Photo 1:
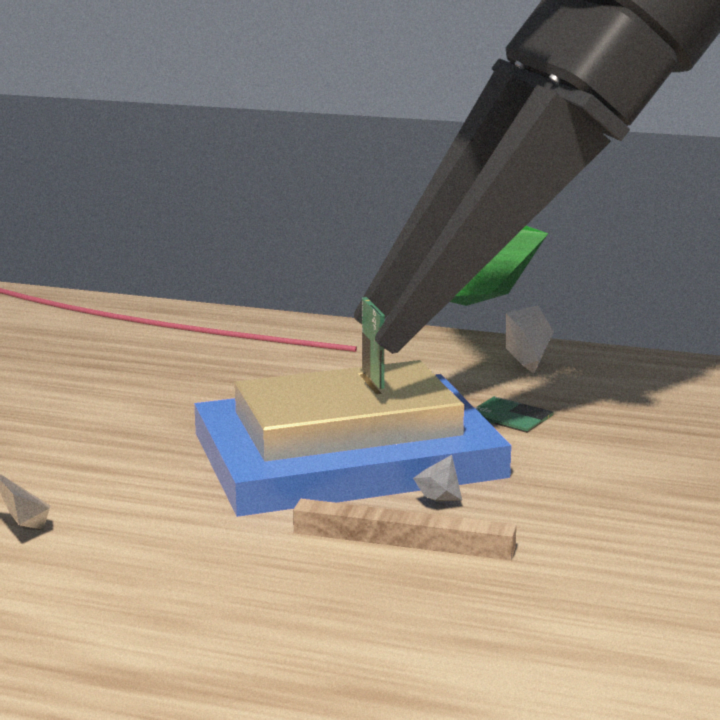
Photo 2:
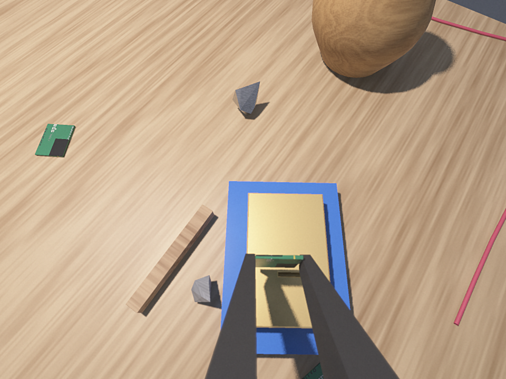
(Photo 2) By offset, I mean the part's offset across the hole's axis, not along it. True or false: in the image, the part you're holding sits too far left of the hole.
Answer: True
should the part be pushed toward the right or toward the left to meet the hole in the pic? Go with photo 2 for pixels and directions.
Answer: toward the right
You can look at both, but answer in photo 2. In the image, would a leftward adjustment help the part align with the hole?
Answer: No
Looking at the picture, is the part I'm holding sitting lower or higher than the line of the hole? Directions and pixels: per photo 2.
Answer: higher
